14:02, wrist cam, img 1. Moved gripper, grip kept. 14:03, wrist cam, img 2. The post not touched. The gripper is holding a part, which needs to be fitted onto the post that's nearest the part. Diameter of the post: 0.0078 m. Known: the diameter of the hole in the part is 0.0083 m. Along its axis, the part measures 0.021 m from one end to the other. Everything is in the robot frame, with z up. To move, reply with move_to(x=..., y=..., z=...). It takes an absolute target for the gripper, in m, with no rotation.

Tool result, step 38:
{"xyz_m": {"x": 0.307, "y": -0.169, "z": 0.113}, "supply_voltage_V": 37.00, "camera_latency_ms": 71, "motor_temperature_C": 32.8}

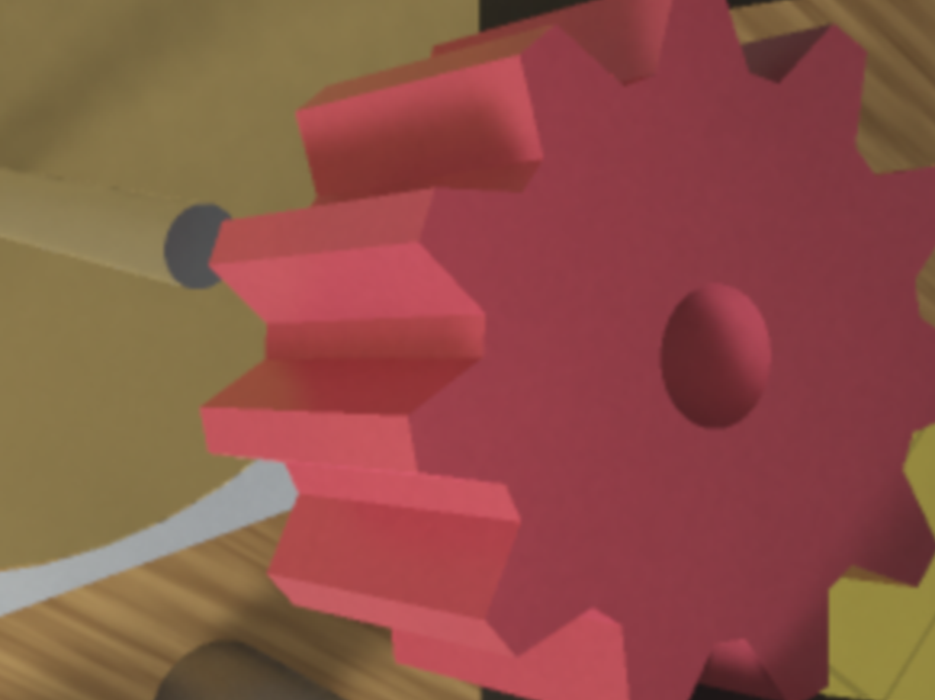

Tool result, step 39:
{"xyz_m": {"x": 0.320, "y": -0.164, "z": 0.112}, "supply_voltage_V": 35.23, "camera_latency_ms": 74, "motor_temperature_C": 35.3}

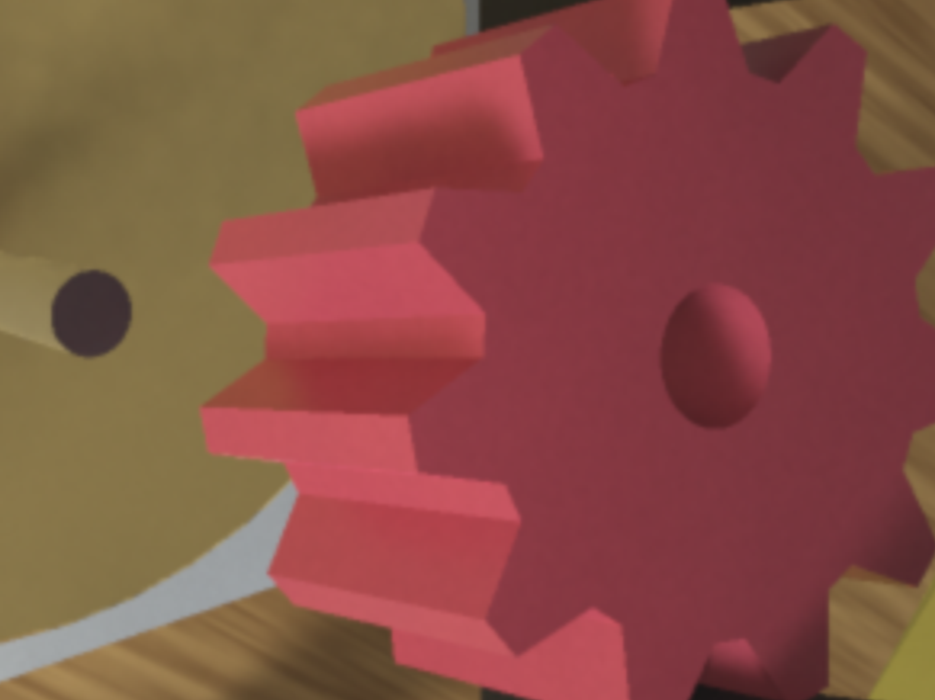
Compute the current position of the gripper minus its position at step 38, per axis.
{"x": 0.013, "y": 0.005, "z": -0.001}
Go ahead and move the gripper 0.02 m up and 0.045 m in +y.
move_to(x=0.320, y=-0.119, z=0.132)
